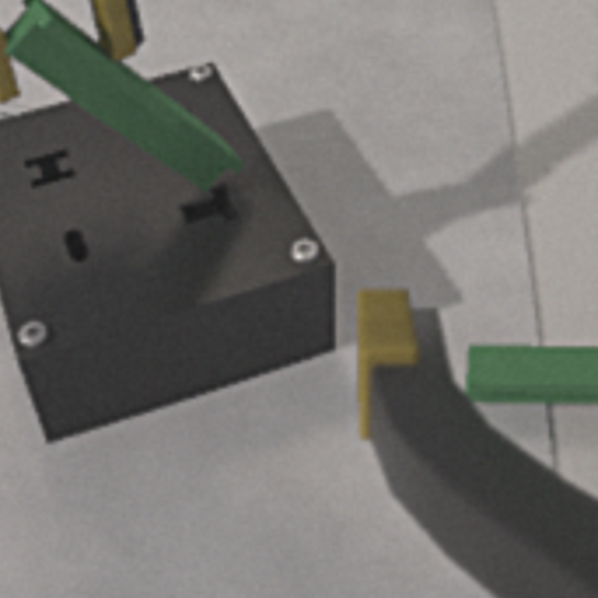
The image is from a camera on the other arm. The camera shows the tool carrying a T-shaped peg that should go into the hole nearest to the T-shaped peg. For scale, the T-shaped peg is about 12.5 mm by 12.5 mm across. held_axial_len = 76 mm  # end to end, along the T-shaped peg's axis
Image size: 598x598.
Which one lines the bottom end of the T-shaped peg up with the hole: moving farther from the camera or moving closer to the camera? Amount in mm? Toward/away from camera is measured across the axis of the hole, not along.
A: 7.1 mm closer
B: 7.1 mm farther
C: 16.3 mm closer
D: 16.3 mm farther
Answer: A

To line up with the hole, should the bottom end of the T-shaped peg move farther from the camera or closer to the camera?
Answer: closer

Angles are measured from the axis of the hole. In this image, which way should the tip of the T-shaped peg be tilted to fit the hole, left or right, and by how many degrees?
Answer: Left, 29.7 degrees

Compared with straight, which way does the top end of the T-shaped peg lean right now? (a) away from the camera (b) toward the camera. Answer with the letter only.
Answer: b

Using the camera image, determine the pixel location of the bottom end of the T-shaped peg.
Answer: (216, 168)

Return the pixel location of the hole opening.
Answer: (208, 206)

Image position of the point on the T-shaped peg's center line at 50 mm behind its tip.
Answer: (96, 80)

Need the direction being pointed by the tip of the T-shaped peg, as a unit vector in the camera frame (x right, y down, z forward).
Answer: [0.46, 0.41, 0.79]

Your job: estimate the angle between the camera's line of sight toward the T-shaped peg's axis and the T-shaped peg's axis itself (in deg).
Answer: 41.4°

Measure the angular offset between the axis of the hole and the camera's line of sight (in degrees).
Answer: 47.0°

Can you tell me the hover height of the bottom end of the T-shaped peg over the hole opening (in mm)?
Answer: 6.4 mm

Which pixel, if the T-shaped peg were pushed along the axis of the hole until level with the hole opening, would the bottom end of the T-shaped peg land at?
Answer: (218, 186)
